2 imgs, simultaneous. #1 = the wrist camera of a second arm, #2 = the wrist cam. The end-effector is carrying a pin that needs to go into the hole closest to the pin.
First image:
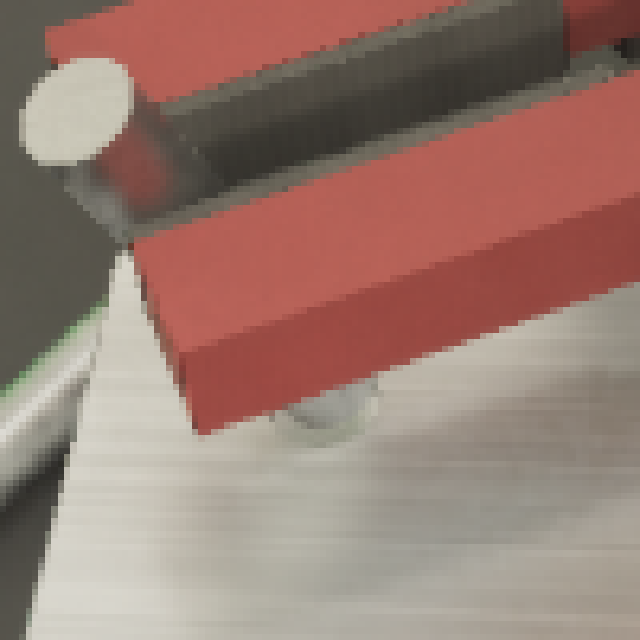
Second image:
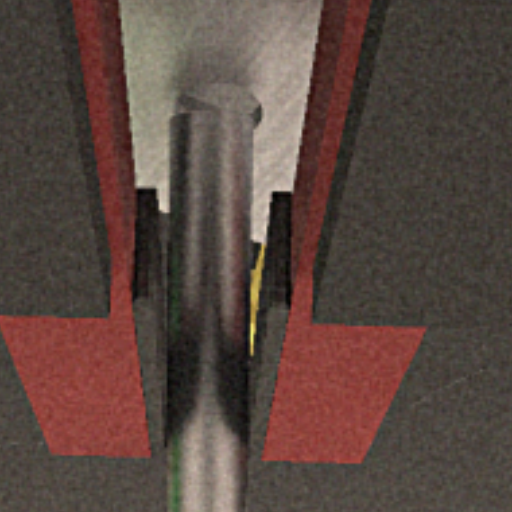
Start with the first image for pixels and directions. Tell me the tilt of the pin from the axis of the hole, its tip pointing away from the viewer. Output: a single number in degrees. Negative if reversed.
+7
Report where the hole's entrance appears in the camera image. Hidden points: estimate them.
(323, 401)
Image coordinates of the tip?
(328, 379)
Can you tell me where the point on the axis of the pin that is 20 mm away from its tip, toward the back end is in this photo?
(220, 264)
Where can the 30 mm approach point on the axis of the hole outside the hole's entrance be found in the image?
(282, 152)
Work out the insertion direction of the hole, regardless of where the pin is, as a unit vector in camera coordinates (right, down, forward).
[0.05, 0.67, 0.74]
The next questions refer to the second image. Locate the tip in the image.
(211, 122)
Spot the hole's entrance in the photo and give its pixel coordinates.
(218, 112)
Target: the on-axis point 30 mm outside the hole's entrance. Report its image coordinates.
(203, 384)
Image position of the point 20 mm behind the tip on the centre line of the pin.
(208, 322)
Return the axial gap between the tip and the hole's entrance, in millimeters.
1.7 mm
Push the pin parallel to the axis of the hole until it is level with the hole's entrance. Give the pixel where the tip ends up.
(211, 107)
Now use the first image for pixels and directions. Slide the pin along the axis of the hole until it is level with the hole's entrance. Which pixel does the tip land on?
(330, 392)
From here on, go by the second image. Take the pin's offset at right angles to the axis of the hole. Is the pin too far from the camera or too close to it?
Too close to the camera, by 0.8 mm.
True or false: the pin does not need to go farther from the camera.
False
